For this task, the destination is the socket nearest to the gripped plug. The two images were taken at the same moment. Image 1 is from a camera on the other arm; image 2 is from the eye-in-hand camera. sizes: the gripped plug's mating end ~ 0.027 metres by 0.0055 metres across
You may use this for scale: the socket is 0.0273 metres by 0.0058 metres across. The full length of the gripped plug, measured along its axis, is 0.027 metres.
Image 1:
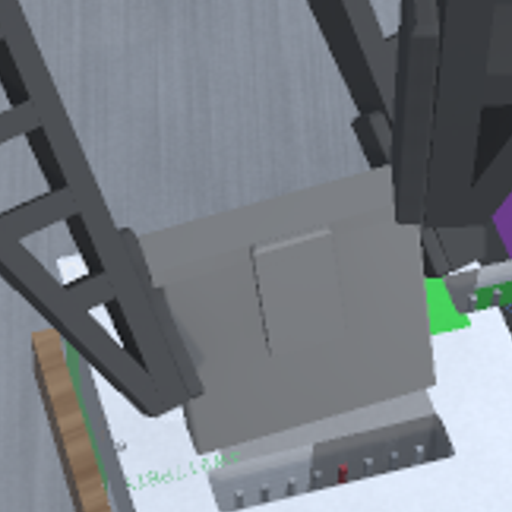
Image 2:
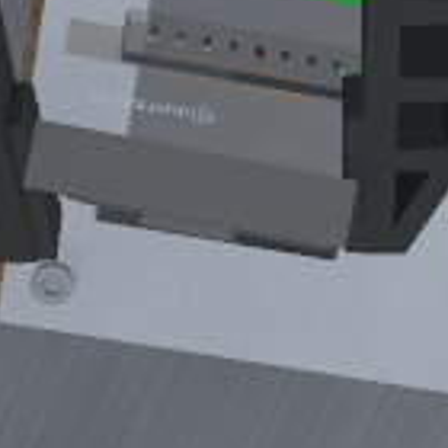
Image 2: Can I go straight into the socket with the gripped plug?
No. Tilt the gripped plug's tail end 3° to the right and 14° toward the bottom of the picture, pivoting on its leading end. Shift the gripped plug 1.3 mm to the right and 3.3 mm toward the bottom of the picture. Then push it straight in.
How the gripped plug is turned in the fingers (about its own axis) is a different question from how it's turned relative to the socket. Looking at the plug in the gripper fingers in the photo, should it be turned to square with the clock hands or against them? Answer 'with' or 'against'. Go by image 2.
against
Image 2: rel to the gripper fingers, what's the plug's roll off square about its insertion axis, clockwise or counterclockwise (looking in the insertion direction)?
clockwise
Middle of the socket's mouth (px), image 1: (331, 463)
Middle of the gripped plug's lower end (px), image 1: (311, 405)
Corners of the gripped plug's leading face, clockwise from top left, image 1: (184, 423), (421, 353), (437, 387), (197, 458)
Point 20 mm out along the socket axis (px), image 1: (343, 361)
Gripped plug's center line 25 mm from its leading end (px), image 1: (282, 232)
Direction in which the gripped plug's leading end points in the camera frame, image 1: [0.14, 0.75, 0.64]
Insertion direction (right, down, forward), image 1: [-0.03, 0.61, 0.79]
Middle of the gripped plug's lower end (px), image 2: (208, 201)
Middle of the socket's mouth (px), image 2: (220, 215)
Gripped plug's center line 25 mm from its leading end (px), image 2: (192, 185)
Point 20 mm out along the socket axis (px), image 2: (222, 257)
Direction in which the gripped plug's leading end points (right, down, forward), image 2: [-0.03, 0.03, 1.00]
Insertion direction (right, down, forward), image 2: [-0.08, -0.22, 0.97]
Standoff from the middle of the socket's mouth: 8.0 mm
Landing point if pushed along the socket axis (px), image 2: (208, 186)
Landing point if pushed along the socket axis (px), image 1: (307, 444)
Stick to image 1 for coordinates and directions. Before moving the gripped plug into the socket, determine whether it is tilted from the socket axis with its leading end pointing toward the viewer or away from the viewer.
Toward
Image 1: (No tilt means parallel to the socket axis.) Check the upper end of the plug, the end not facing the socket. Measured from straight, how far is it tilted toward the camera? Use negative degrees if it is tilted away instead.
-10°
